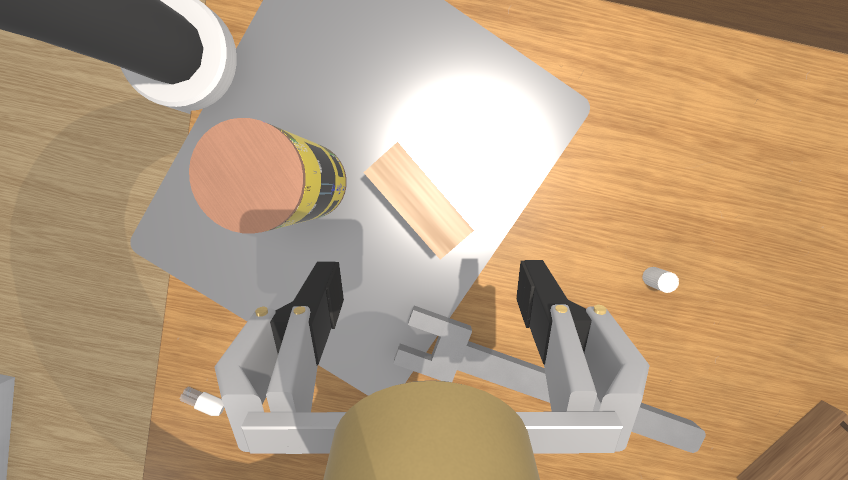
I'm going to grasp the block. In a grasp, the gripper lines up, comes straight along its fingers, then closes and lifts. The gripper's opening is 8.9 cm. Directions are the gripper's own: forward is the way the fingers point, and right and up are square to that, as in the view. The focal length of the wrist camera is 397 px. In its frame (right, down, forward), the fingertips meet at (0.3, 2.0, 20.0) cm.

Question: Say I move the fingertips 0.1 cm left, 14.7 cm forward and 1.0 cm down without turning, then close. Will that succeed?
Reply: Yes.
